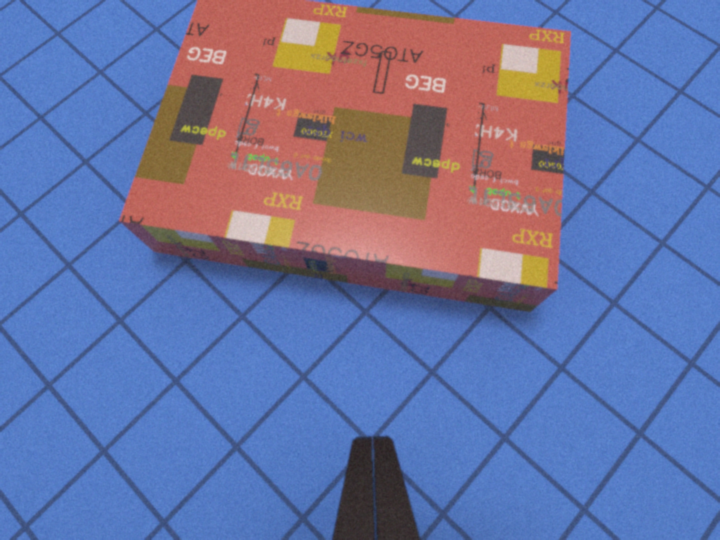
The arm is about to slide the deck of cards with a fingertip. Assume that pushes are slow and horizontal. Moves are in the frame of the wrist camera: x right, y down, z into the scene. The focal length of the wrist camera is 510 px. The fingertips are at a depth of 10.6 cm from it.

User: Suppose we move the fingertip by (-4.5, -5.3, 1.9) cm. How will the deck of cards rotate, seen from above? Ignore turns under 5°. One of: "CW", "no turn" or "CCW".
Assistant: CW
